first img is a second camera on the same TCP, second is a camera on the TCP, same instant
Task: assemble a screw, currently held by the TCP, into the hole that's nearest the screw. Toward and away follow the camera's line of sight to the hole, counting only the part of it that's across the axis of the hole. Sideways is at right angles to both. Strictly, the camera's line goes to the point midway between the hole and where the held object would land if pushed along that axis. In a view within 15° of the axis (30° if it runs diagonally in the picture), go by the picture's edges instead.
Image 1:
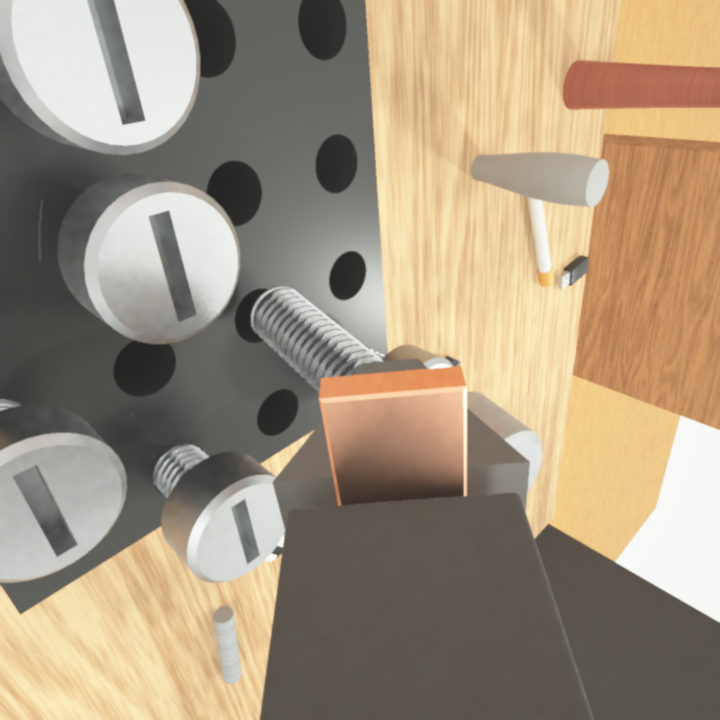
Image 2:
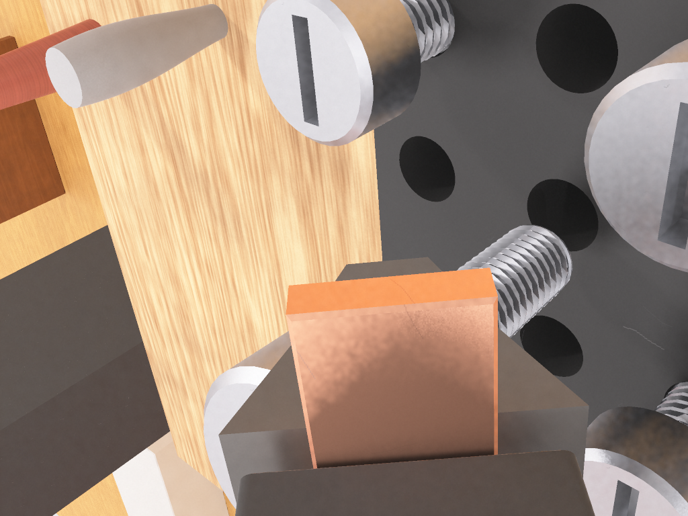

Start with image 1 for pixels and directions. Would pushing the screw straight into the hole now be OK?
Not yet. Swing the screw's tail end 11 degrees up in the image, pivoting on its leading end. Shift the screw 4.1 mm down in the image and 5.1 mm away from the camera. Then push it straight in.
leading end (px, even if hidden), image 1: (274, 310)
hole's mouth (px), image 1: (259, 315)
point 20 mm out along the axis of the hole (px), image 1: (292, 332)
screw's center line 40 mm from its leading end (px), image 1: (343, 370)
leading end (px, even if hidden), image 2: (537, 259)
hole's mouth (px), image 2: (561, 215)
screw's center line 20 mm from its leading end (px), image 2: (500, 289)
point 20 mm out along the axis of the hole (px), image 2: (518, 250)
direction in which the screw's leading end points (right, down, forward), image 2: [0.60, -0.36, 0.71]
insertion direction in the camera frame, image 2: [0.68, -0.46, 0.57]
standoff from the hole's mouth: 12.5 mm
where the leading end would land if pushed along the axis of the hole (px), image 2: (563, 237)
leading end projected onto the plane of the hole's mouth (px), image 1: (253, 300)

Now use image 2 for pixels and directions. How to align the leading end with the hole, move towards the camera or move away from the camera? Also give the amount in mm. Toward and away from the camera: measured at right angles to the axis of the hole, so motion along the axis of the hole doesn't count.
towards, 4.6 mm

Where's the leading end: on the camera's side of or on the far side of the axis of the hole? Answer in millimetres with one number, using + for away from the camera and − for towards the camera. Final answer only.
+4.6
